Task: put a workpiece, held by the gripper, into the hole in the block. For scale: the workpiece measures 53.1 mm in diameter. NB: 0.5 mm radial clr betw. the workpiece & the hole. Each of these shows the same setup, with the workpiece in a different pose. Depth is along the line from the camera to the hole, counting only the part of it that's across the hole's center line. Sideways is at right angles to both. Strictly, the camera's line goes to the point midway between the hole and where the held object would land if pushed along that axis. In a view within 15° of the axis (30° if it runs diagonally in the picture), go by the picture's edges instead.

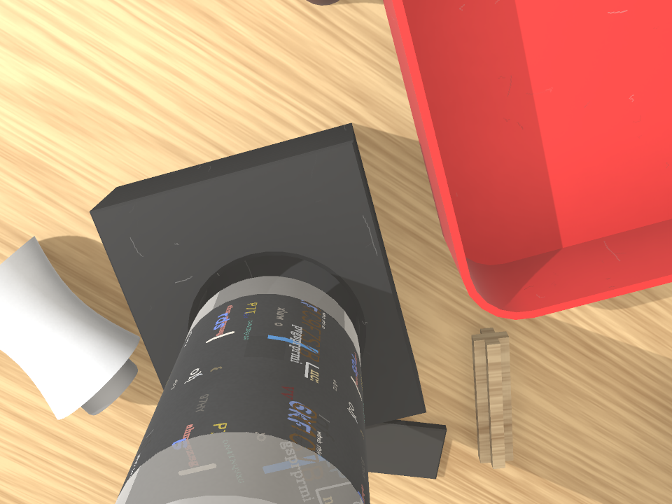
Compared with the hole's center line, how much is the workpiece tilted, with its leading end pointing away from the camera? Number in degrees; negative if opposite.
0

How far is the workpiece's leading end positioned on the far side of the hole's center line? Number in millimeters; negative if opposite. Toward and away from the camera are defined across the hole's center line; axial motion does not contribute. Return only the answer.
0.0

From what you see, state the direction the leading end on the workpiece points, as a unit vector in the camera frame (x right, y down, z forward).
[0.00, -0.35, 0.94]

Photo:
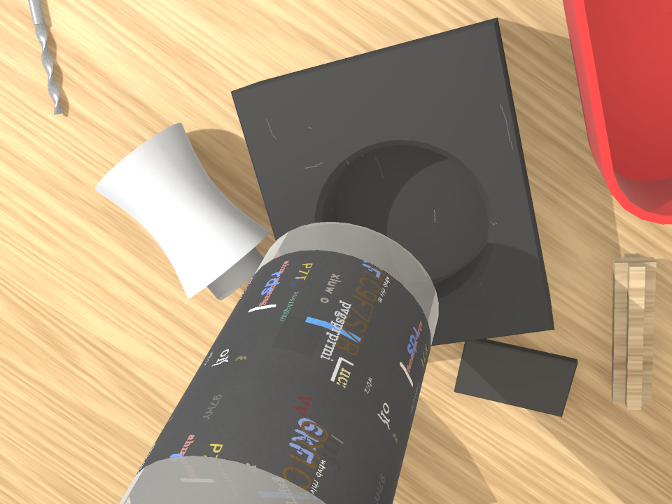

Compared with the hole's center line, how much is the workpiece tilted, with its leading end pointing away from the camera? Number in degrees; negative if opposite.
-17

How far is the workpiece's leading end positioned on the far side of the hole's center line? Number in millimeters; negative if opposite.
14.3

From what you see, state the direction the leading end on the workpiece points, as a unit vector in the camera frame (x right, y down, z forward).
[0.27, -0.59, 0.76]

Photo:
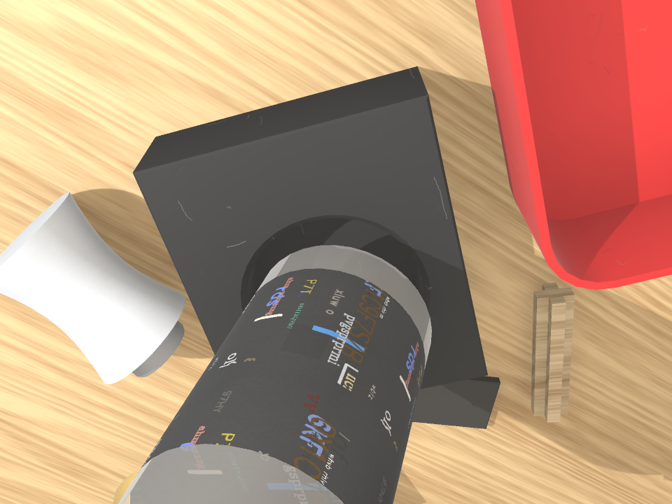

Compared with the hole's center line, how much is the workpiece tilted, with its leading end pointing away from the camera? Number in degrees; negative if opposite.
-1

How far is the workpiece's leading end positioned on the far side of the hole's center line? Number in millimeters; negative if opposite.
2.2

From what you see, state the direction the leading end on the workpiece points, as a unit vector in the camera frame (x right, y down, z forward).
[0.26, -0.49, 0.83]

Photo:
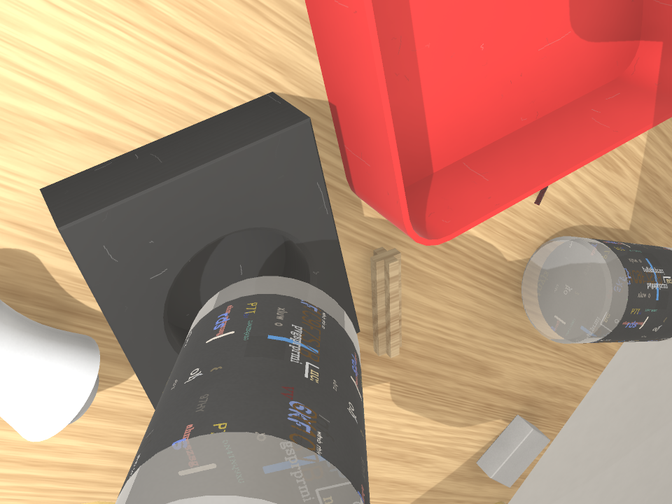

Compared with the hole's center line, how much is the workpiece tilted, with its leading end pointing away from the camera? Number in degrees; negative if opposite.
24

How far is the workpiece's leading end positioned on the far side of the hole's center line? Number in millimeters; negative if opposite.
-4.8

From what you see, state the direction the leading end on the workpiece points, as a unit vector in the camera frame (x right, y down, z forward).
[0.00, -0.35, 0.94]

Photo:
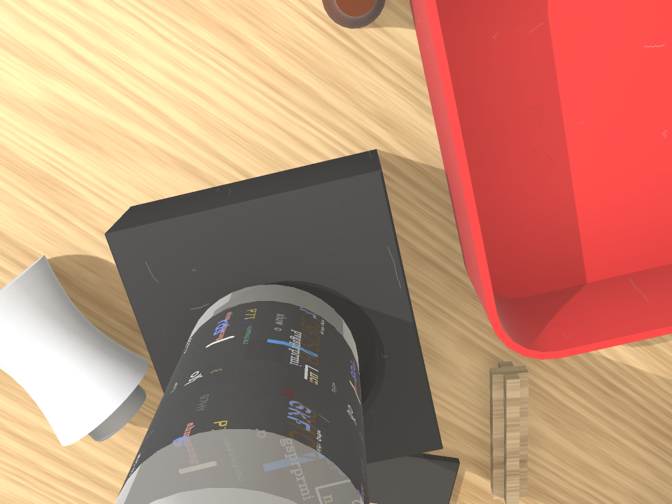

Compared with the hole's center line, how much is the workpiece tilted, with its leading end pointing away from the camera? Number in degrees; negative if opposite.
2

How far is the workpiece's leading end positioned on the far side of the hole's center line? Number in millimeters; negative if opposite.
-1.7

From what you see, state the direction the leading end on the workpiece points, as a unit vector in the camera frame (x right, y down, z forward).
[-0.01, -0.31, 0.95]

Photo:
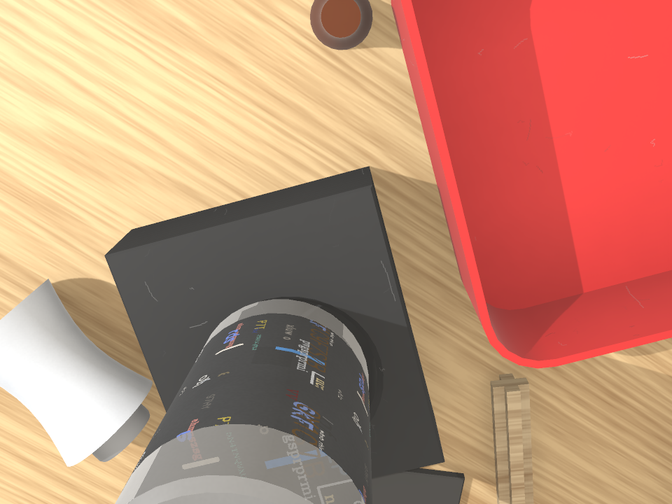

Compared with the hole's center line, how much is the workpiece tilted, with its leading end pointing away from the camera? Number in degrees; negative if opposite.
3

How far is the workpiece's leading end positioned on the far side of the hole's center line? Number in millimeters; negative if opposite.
-2.6

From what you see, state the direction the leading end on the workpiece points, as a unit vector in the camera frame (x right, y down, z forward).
[0.03, -0.25, 0.97]

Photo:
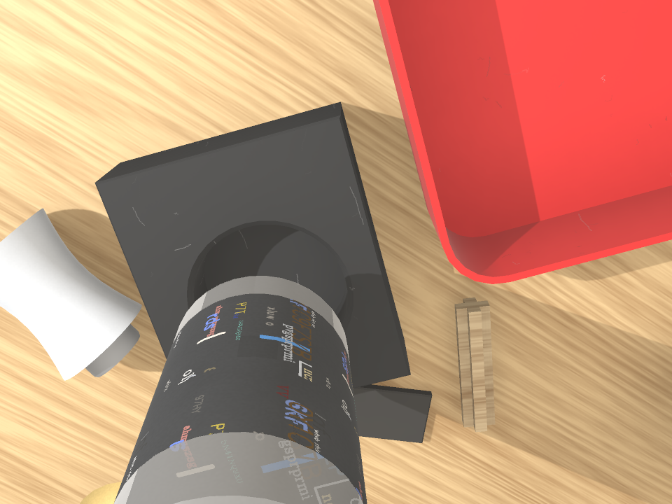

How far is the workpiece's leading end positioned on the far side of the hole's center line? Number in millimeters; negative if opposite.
3.9

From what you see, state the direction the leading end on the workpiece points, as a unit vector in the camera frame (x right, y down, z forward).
[-0.04, -0.35, 0.93]
